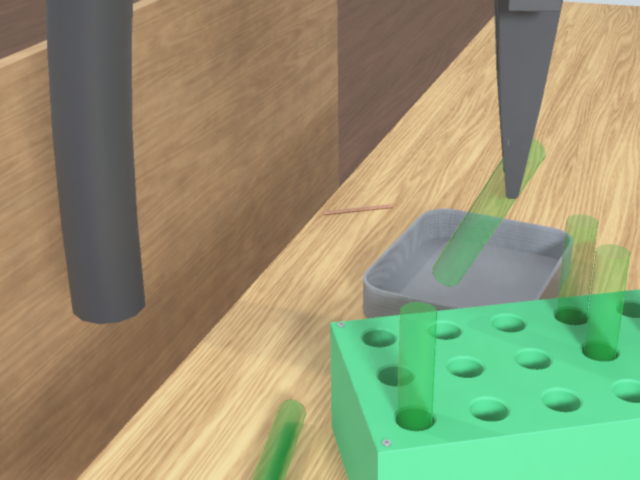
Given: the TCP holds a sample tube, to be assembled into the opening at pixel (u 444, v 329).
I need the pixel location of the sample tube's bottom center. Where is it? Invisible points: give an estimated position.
(445, 274)
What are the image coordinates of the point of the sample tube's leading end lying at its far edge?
(448, 264)
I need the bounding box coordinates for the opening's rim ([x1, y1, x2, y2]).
[427, 321, 461, 338]
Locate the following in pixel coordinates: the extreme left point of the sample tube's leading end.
(433, 271)
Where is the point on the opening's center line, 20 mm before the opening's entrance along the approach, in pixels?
(445, 299)
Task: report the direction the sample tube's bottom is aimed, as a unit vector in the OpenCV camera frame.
[-0.26, 0.58, 0.77]
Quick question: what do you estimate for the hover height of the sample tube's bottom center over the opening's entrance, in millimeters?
27.1 mm
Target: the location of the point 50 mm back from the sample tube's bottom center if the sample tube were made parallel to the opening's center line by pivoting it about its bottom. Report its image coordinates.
(449, 195)
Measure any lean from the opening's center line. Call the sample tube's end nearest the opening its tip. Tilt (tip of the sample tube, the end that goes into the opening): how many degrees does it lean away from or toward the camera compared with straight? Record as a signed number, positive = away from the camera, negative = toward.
25°
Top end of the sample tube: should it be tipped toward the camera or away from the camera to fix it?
away
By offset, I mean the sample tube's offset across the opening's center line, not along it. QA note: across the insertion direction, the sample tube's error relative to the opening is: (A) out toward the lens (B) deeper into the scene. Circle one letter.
B
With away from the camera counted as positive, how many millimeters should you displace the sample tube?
-16.9 mm
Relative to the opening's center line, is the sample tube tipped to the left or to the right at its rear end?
right
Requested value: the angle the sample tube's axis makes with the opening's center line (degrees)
31 degrees
